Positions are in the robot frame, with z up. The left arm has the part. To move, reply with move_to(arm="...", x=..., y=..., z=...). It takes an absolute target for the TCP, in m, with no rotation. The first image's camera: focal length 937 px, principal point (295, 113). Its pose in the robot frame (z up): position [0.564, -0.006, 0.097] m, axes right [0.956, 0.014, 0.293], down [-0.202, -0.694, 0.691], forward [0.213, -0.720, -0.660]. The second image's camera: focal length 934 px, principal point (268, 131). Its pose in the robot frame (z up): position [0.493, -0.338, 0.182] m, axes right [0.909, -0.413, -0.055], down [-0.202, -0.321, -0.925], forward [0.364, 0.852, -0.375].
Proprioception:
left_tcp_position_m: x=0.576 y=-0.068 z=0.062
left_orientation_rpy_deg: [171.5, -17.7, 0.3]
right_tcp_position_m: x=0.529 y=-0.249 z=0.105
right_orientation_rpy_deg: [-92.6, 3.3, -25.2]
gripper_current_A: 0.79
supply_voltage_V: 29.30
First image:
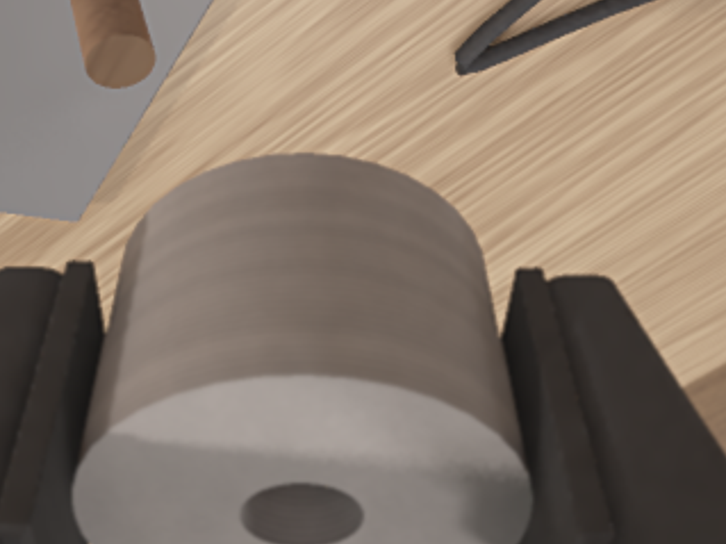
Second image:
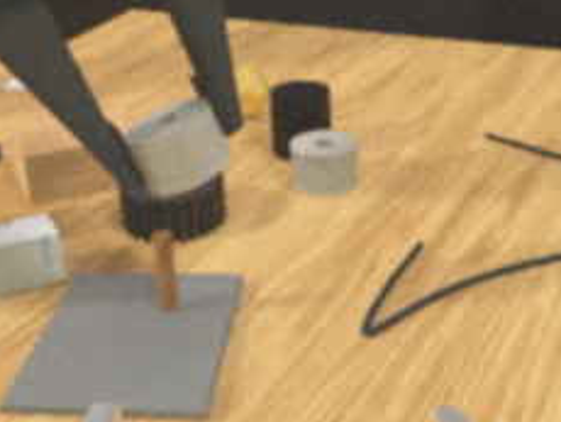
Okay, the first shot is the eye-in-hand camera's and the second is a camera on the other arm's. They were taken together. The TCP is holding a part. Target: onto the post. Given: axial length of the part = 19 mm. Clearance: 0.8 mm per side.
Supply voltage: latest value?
29.30 V

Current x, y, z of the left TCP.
x=0.576 y=-0.068 z=0.062

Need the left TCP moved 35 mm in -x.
move_to(arm="left", x=0.541, y=-0.068, z=0.062)
